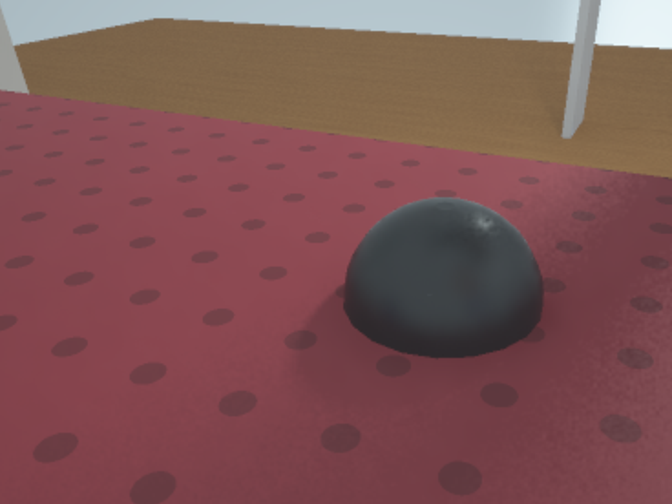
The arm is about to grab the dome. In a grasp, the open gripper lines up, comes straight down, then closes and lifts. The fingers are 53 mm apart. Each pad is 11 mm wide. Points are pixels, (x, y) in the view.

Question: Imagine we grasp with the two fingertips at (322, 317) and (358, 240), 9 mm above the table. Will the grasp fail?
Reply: Yes
